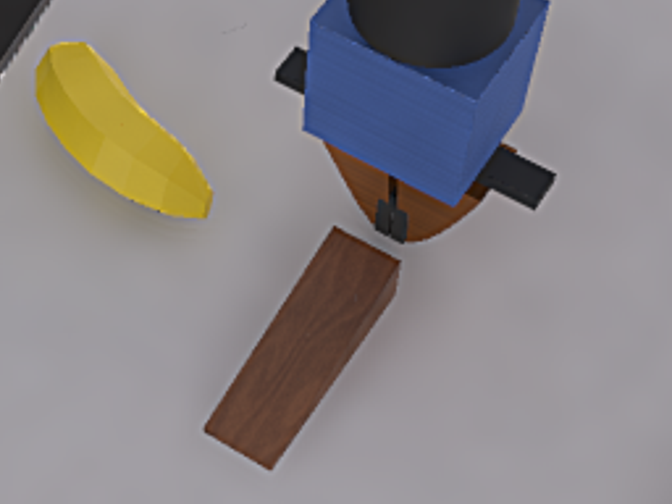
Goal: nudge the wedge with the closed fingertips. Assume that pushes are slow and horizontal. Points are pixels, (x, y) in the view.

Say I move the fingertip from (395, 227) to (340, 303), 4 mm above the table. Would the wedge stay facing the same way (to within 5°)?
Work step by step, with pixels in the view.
In the view, it goes mostly down.
The center of mass is at (318, 328). Projected to the push's height, it's at (318, 333).
The push's line passes through the center of mass.
Pushing down, through the center of mass, slides it with almost no turn.
Answer: Yes.
